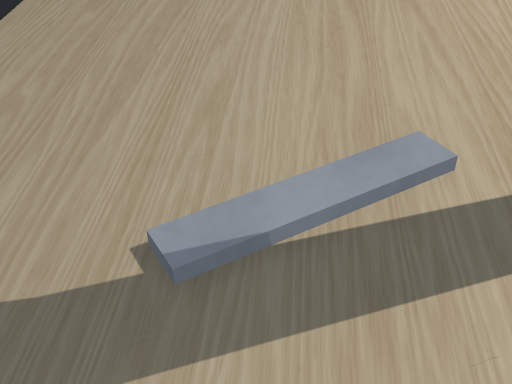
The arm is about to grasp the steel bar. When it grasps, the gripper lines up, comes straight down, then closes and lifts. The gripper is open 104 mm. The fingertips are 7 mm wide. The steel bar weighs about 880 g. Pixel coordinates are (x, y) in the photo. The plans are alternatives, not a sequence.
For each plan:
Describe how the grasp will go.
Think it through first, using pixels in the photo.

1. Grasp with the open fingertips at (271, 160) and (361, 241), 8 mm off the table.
Way in: clear.
The fingers overlap it by 4 mm from their tips.
Width at the pads: 40 mm
Once gripped, the pads press on it head-on.
Weight: about 880 g
Center of mass: (313, 197), 2 mm horizontally from the middle of where it's gripped
The pads can hold that.
Answer: It's held firmly, and lifts cleanly.

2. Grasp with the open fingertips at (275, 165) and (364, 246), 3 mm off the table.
Way in: clear.
The fingers overlap it by 10 mm from their tips.
Width at the pads: 40 mm
Once gripped, the pads press on it head-on.
Weight: about 880 g
Center of mass: (313, 197), 2 mm horizontally from the middle of where it's gripped
The pads can hold that.
Answer: It's held firmly, and lifts cleanly.

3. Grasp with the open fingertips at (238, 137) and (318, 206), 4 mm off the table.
Way in: a finger hits the steel bar at (323, 196).
Answer: A finger hits the steel bar on the way in.
